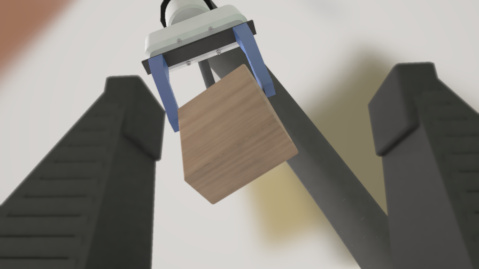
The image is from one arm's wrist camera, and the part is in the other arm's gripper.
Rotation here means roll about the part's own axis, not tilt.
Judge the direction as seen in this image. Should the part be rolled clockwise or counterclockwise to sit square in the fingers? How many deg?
16 degrees clockwise
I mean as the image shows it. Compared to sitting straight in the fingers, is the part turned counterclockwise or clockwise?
counterclockwise
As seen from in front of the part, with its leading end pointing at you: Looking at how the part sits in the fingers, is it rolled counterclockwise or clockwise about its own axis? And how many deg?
16 degrees counterclockwise
